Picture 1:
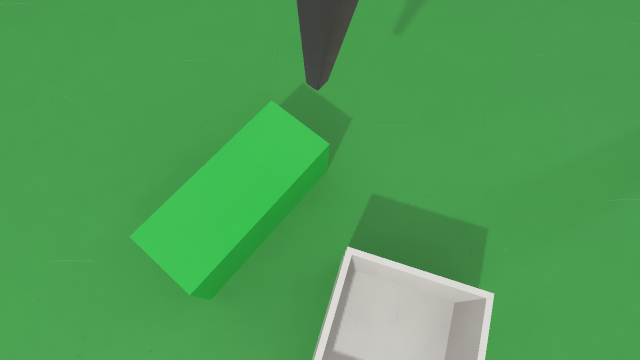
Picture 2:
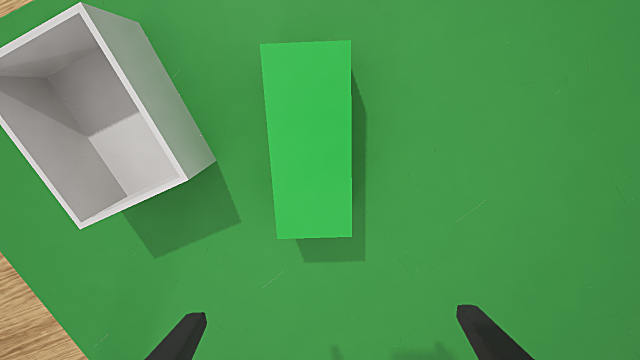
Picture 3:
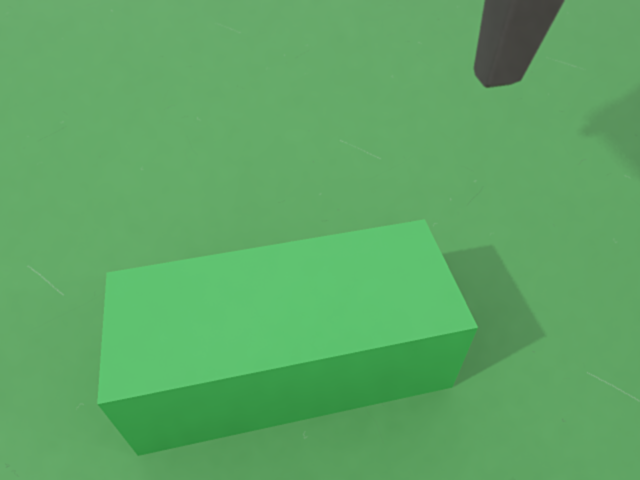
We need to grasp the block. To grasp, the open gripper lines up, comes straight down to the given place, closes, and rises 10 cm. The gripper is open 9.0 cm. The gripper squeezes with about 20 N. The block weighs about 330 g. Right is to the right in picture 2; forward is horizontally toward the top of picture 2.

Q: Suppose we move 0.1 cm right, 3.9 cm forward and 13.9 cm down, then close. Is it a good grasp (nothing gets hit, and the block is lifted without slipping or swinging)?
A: Yes.

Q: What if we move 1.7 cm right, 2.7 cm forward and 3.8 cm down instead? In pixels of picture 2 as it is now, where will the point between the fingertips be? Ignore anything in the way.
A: (366, 204)

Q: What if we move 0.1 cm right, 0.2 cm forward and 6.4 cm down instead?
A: (329, 228)

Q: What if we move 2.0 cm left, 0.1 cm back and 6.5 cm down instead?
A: (292, 232)

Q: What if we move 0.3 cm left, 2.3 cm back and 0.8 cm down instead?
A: (323, 346)

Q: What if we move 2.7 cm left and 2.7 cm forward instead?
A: (251, 248)
